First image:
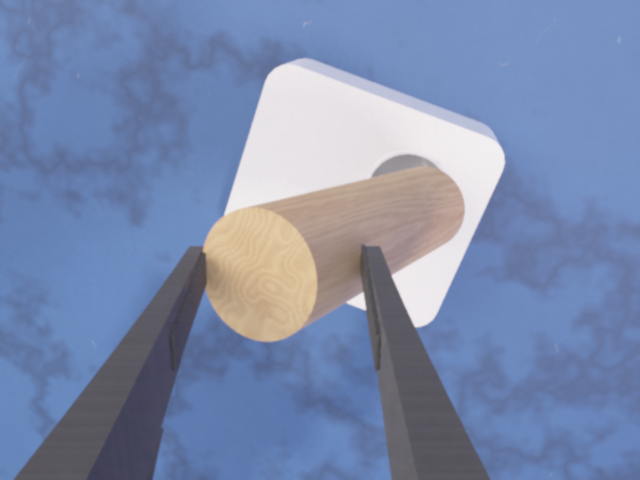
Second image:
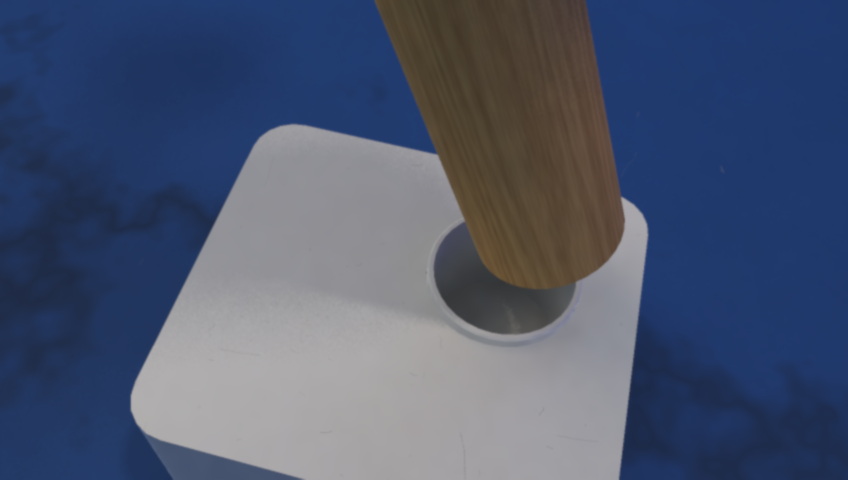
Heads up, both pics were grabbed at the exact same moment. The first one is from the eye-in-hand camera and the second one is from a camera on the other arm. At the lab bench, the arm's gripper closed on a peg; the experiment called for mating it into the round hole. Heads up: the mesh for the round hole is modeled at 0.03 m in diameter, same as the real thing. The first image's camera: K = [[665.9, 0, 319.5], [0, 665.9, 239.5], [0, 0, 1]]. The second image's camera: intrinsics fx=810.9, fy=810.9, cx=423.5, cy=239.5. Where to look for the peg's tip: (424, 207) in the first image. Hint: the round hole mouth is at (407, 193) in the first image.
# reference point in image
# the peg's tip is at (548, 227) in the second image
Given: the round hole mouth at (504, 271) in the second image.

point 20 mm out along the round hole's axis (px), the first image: (405, 208)
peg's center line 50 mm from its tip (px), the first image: (365, 231)
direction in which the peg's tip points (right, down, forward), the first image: [0.47, -0.18, 0.87]
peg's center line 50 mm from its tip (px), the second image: (486, 16)
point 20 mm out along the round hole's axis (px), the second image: (518, 214)
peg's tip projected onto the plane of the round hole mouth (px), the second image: (535, 271)
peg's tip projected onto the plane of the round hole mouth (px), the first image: (424, 196)
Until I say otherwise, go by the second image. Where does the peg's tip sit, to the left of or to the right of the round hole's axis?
right
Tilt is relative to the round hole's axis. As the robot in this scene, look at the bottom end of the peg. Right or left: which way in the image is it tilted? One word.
right
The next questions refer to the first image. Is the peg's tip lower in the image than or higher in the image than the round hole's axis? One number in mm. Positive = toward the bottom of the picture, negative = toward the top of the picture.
+0.6
